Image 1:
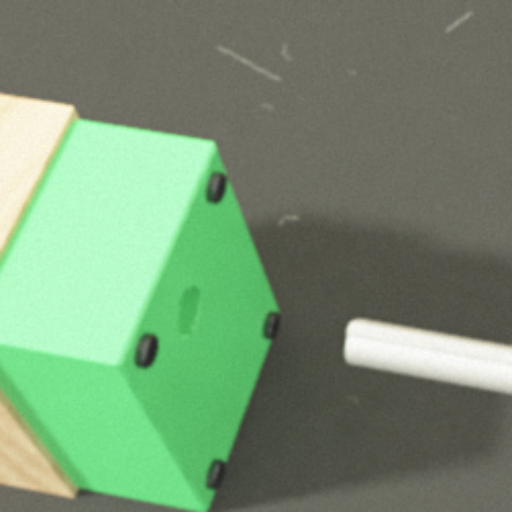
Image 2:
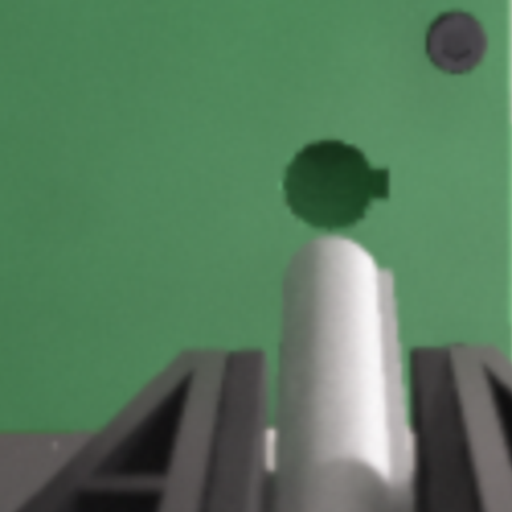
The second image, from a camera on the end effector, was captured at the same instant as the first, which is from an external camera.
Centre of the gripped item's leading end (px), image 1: [352, 340]
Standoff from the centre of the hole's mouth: 29.3 mm
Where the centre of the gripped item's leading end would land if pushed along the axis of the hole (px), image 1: [189, 311]
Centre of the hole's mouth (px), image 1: [190, 311]
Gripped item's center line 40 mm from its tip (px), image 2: [330, 474]
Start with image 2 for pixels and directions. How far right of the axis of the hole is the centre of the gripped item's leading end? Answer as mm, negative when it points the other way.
0.0
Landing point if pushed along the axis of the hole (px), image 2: [329, 185]
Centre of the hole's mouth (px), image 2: [329, 185]
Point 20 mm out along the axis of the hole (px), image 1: [300, 331]
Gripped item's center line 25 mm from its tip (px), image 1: [495, 367]
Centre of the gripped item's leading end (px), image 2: [329, 281]
